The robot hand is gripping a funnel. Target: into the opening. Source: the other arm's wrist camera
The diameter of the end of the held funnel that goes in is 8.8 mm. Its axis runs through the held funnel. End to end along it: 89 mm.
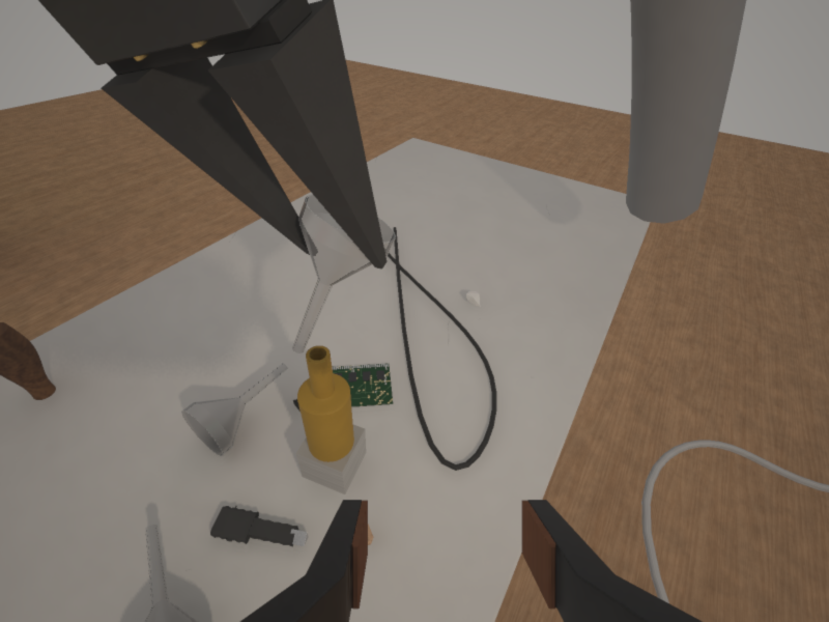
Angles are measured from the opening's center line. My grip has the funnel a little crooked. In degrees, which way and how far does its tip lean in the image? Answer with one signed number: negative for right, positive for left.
26°

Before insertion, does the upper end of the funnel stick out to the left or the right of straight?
right

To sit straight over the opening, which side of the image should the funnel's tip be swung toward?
Right

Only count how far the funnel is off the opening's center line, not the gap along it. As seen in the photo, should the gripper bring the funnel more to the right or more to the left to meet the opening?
It should bring it more to the right.

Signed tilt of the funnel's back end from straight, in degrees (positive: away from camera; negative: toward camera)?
+5°

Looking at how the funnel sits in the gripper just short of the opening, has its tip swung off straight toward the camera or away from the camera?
Its tip has swung 5° toward the camera.

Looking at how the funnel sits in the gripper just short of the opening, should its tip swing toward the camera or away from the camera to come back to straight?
Its tip should swing 5° away from the camera.
